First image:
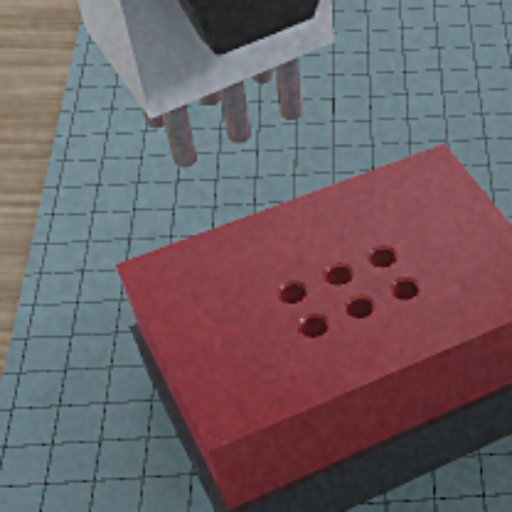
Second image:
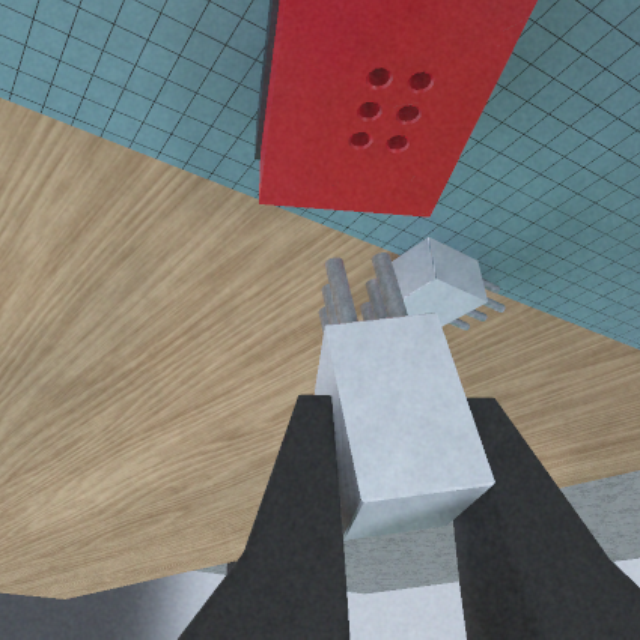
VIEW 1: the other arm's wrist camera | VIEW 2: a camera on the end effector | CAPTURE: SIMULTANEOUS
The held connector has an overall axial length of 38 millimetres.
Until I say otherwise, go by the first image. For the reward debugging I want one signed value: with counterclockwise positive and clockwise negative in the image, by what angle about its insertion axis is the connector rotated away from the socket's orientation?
6°
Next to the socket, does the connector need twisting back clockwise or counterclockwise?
clockwise
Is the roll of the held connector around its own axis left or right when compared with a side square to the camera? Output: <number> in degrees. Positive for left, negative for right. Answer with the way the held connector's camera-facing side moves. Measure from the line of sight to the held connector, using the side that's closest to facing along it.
-21
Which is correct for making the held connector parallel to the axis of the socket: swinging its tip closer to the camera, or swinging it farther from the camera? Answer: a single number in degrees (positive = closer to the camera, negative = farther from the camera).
+8
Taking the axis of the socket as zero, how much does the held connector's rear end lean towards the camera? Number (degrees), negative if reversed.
+8
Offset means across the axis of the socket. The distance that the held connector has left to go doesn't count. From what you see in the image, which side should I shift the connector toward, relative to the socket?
The right
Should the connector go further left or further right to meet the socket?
right
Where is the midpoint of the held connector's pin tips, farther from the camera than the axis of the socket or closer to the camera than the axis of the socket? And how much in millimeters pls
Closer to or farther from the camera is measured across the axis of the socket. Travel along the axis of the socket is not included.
4 mm farther
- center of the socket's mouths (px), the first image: [349, 290]
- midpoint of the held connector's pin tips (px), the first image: [224, 115]
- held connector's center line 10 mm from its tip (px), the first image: [215, 60]
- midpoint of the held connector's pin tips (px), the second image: [352, 285]
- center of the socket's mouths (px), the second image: [388, 113]
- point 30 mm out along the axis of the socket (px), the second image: [408, 230]
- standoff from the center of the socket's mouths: 34 mm
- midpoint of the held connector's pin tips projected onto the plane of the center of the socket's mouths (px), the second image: [340, 152]
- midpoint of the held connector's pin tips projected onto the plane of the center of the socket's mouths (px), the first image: [263, 285]
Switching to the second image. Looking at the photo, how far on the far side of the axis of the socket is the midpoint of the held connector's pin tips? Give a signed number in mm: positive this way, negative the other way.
+9
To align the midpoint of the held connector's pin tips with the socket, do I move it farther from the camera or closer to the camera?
closer
